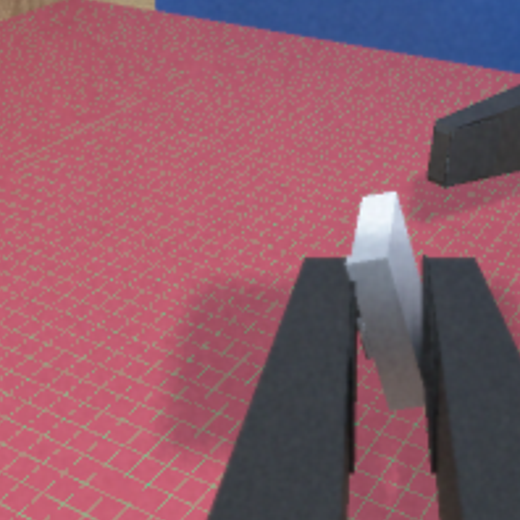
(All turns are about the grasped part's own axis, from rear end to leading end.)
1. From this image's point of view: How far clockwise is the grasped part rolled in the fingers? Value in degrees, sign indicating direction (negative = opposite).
-14
